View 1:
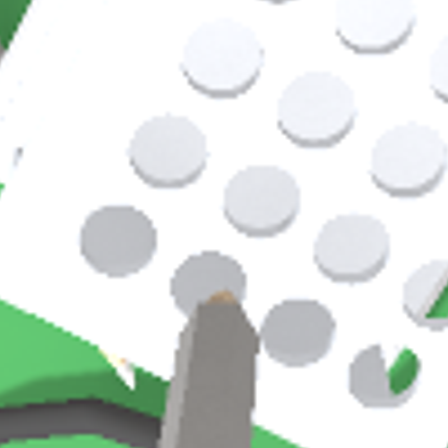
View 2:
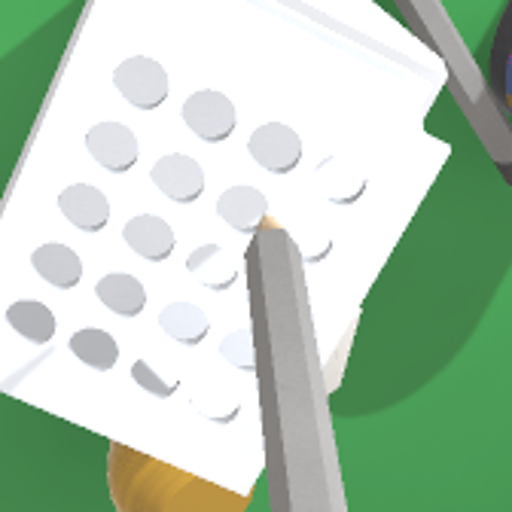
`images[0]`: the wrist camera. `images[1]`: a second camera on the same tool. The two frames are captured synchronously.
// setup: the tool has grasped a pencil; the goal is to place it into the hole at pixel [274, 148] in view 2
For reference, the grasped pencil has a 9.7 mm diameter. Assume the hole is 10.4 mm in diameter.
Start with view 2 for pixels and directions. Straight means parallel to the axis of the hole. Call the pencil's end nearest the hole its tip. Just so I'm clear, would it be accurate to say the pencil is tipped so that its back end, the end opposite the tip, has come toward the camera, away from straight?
No

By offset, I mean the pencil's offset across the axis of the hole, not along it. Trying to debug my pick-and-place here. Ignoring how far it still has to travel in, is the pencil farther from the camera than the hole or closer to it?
Farther

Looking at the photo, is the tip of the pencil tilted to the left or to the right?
To the left.
